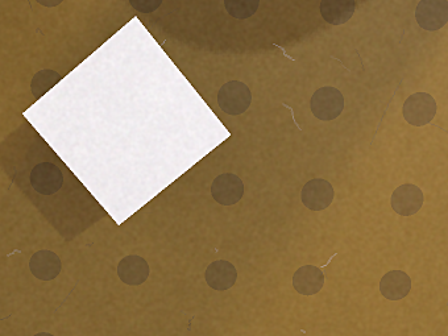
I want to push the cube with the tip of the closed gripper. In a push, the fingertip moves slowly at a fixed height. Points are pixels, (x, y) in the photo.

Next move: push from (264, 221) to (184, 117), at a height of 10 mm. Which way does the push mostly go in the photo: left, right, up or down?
up

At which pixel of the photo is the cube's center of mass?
(133, 119)

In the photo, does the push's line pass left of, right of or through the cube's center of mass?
Right of it

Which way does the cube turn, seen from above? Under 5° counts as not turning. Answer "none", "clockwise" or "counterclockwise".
counterclockwise
